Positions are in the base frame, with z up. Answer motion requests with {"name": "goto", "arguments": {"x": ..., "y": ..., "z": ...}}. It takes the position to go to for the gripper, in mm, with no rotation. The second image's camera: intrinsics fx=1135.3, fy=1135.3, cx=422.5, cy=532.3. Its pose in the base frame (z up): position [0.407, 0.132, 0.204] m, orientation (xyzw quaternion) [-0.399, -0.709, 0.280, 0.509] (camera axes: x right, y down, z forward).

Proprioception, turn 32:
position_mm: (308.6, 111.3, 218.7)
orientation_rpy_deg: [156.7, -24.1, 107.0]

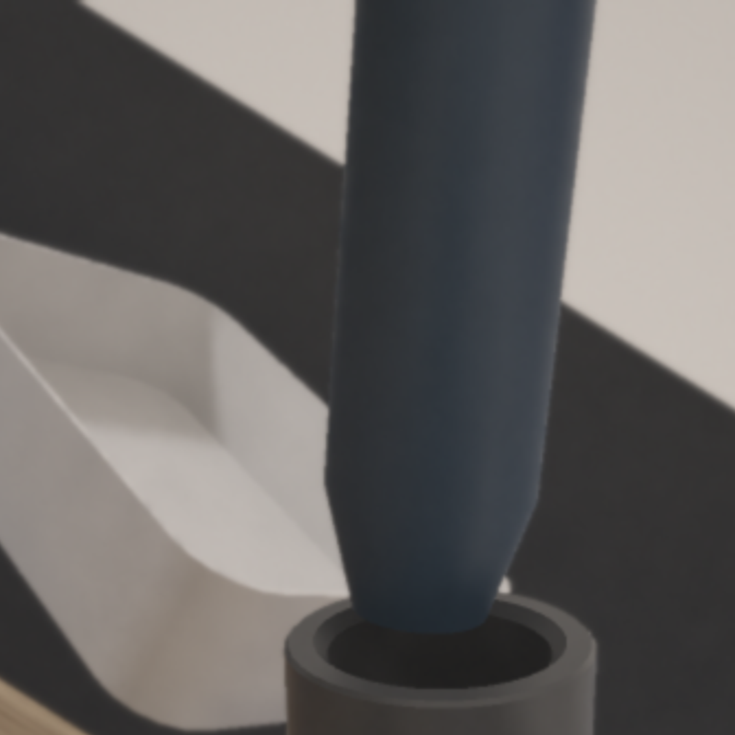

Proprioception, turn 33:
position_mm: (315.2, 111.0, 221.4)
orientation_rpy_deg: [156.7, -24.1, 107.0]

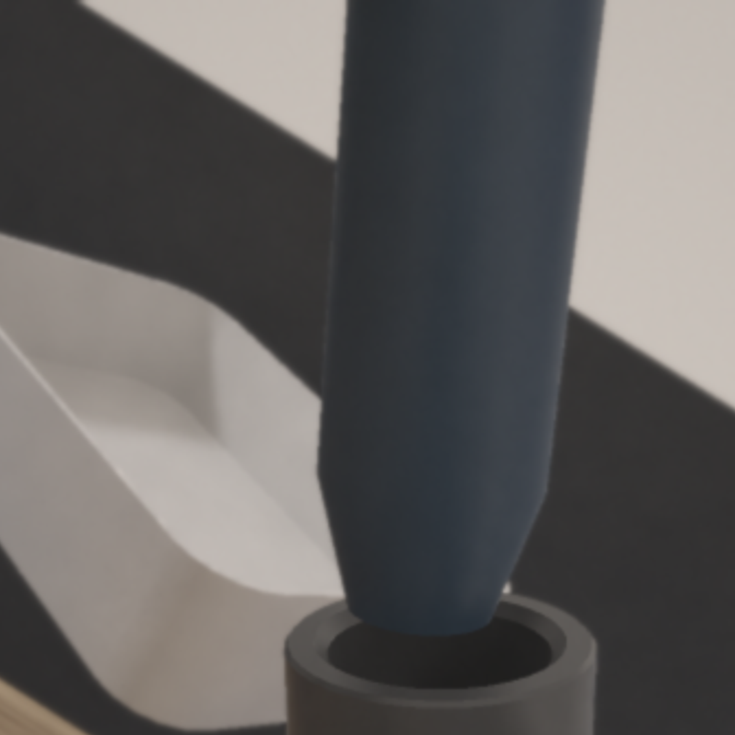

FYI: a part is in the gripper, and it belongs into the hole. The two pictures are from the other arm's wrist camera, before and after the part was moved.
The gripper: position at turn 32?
(308.6, 111.3, 218.7)
